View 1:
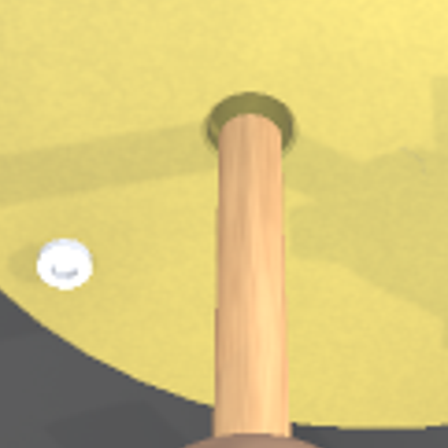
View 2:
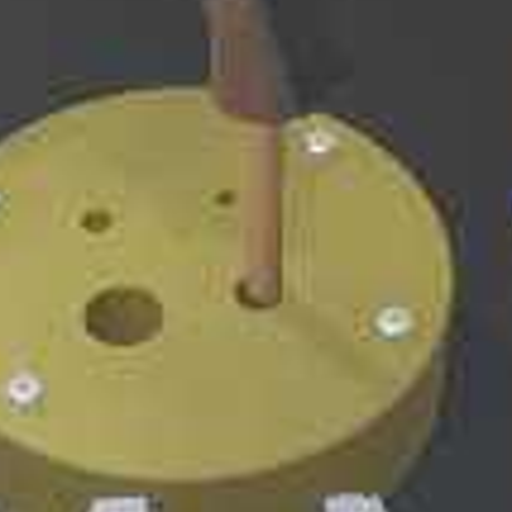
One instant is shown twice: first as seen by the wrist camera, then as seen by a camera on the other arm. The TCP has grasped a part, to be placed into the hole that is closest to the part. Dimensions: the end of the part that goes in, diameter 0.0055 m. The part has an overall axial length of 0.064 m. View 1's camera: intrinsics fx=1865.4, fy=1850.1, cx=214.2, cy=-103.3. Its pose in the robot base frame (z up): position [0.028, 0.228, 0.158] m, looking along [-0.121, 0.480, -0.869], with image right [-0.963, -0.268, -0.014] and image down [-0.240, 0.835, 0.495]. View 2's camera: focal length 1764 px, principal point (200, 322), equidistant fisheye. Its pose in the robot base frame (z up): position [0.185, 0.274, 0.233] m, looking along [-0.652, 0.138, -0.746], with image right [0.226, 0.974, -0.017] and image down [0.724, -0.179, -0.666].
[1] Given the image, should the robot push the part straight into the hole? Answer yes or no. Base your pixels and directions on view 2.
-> Yes. It's lined up and straight, so slide it straight in.

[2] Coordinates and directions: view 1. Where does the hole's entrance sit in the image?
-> (249, 131)

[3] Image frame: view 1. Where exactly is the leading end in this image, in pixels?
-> (250, 139)

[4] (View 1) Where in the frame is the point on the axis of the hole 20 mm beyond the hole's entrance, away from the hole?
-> (250, 284)

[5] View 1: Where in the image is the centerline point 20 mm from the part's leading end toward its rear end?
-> (250, 293)

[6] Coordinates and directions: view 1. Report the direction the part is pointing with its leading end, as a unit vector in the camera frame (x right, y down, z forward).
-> [0.01, -0.49, 0.87]

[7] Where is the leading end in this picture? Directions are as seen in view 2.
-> (264, 288)

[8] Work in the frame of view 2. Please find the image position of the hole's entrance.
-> (259, 291)

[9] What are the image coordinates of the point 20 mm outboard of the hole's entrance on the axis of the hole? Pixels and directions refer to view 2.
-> (260, 202)

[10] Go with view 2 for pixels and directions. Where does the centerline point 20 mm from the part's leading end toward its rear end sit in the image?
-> (265, 199)

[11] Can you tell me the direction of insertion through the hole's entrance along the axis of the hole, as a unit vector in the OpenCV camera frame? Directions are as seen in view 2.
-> [0.02, 0.67, 0.75]

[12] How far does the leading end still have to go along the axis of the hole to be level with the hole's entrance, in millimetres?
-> 0 mm

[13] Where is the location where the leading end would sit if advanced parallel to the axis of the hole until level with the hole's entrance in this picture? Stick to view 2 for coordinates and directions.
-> (264, 289)

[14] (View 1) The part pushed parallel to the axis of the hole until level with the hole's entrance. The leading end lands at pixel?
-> (250, 138)
